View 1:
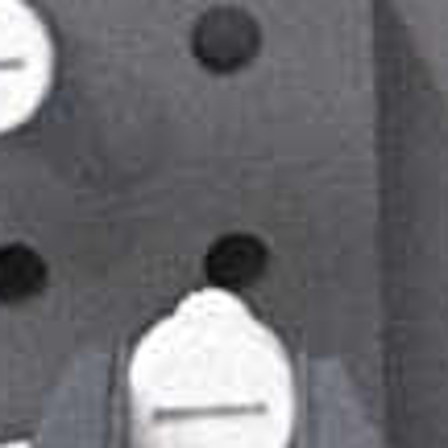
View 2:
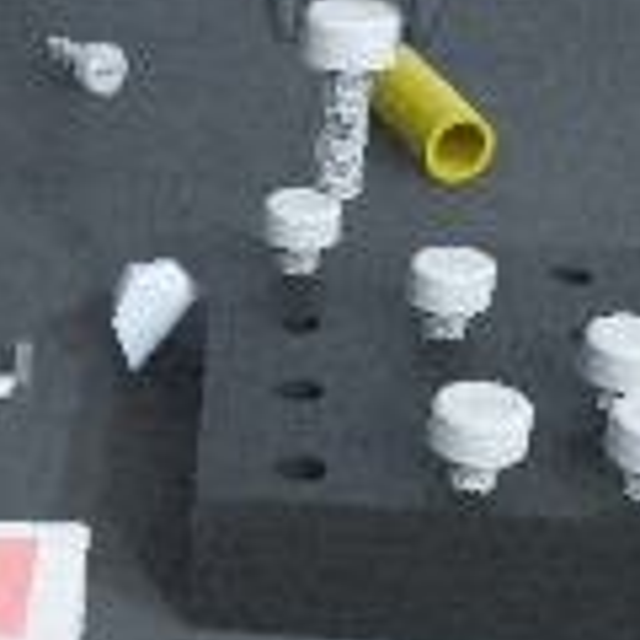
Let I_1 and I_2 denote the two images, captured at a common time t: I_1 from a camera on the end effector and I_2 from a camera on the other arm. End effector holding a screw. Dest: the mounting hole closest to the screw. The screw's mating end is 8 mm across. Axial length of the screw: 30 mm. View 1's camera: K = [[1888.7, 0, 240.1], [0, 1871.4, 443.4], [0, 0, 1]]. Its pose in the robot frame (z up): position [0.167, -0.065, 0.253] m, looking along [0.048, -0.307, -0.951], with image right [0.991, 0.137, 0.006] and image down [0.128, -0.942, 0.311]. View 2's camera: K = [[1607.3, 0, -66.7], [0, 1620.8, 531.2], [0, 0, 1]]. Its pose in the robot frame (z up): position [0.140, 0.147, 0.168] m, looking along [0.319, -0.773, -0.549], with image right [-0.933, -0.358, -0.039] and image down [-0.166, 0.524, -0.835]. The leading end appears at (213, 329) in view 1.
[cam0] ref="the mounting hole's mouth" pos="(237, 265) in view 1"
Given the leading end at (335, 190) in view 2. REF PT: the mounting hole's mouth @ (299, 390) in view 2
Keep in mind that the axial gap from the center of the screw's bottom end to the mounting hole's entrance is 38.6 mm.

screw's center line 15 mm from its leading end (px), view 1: (212, 369)
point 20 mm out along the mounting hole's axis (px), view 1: (238, 304)
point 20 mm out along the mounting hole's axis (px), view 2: (309, 288)
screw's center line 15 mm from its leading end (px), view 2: (344, 101)
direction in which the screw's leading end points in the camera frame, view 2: [0.04, 0.84, 0.55]
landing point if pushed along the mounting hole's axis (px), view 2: (314, 396)
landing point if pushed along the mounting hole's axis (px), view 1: (215, 250)
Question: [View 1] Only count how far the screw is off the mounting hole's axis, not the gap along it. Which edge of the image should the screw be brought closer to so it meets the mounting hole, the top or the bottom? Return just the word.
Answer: bottom
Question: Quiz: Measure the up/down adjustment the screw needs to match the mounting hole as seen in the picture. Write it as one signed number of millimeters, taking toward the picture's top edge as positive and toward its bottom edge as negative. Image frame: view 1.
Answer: -1.9 mm
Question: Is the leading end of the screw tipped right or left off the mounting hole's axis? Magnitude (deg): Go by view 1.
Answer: 0°
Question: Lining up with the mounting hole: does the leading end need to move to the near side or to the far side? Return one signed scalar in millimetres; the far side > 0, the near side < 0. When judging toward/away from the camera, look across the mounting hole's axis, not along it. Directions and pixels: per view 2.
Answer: +1.9
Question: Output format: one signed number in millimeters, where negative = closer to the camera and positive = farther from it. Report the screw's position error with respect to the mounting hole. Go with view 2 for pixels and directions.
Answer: -1.9
